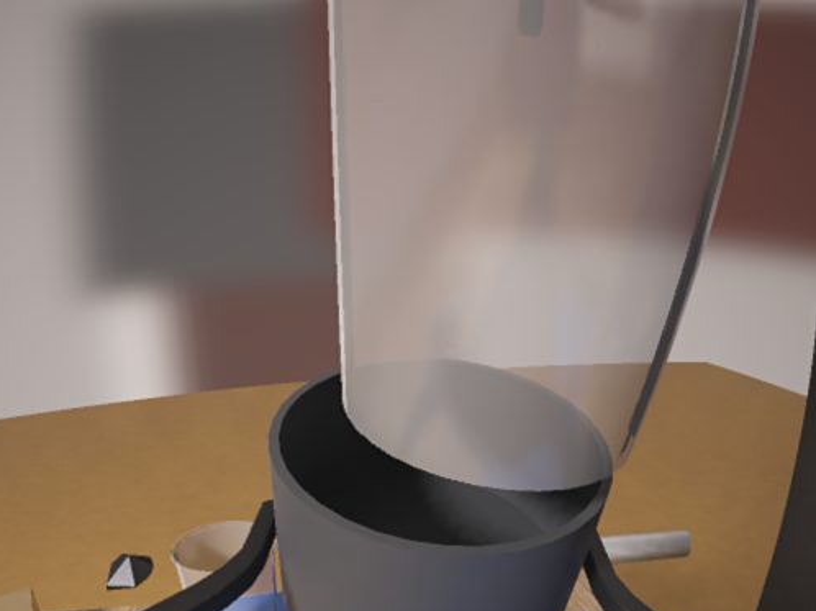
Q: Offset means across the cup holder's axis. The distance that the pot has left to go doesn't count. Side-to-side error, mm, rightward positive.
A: 7 mm
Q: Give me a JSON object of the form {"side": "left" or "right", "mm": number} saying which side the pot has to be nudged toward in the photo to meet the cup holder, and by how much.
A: {"side": "left", "mm": 7}
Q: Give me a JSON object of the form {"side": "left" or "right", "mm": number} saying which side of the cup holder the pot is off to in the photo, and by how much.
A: {"side": "right", "mm": 7}
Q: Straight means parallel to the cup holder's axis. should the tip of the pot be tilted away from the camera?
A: yes
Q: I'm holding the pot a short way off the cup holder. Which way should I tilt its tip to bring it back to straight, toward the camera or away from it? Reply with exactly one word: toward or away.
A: away
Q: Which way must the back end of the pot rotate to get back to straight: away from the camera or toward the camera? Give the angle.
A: Toward the camera, 3°
